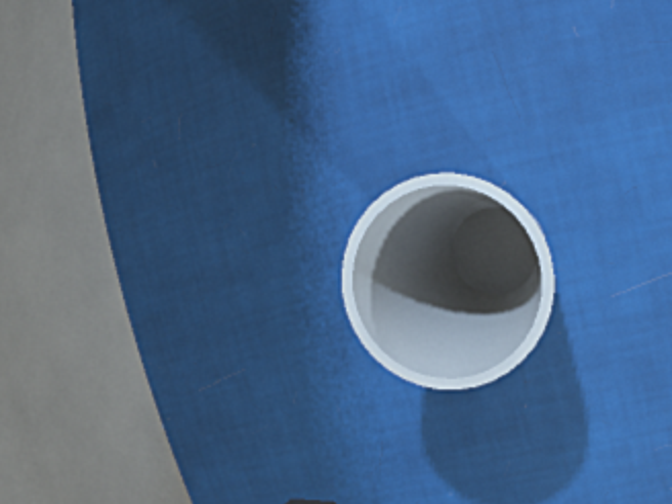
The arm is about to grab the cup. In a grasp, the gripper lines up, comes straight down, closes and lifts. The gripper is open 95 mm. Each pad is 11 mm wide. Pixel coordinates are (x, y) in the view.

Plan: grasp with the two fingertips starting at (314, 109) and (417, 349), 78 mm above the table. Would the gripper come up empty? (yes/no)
yes
